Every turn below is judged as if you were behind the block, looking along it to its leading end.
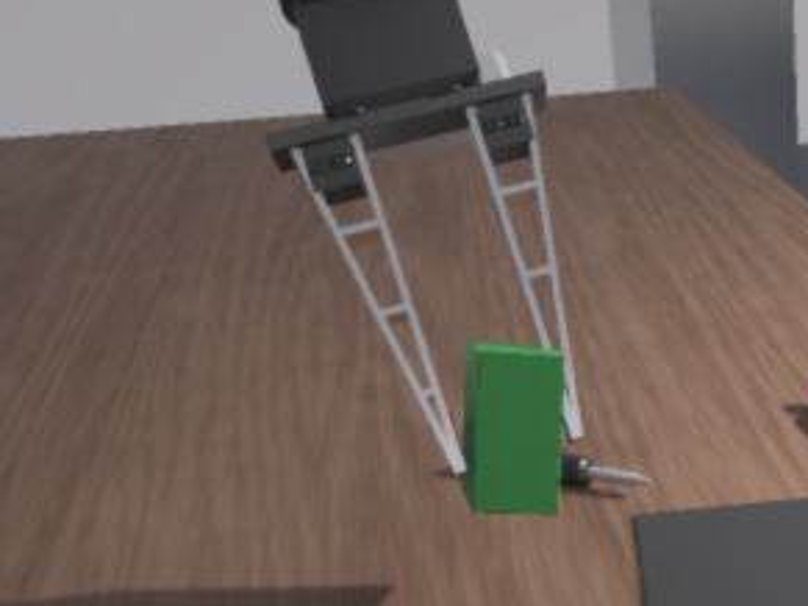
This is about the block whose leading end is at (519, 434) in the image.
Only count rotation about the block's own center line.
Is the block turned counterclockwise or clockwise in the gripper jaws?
counterclockwise
